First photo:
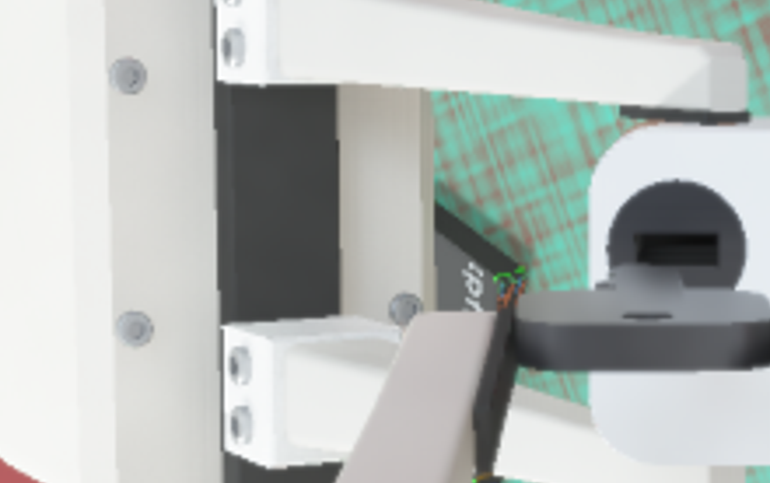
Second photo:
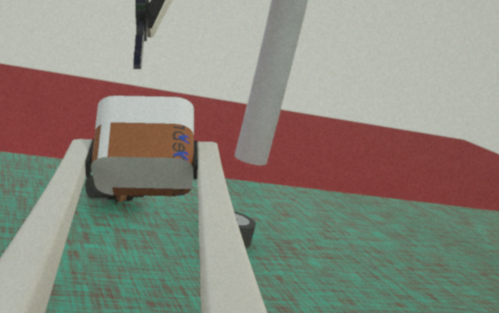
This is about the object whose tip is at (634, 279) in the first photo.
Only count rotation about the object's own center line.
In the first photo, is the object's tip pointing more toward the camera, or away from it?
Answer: away
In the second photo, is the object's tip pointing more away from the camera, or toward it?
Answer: toward
